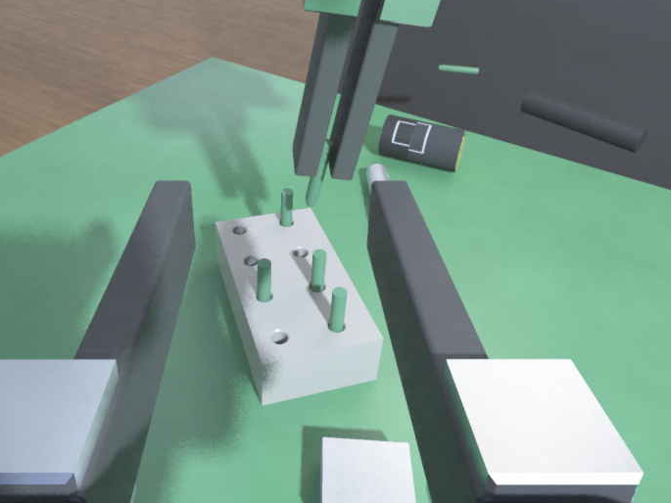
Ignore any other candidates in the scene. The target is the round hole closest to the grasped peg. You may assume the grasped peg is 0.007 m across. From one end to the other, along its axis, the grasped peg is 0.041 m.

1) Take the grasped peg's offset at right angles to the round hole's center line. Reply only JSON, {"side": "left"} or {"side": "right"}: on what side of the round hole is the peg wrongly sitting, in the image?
{"side": "right"}
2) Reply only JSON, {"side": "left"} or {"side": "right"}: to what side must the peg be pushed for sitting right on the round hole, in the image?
{"side": "left"}
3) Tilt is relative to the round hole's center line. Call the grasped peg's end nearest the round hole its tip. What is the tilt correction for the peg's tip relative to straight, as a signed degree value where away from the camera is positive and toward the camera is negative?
-6°
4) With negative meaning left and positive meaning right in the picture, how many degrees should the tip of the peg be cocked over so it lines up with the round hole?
8°
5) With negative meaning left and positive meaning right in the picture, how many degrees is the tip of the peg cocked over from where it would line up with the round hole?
-8°
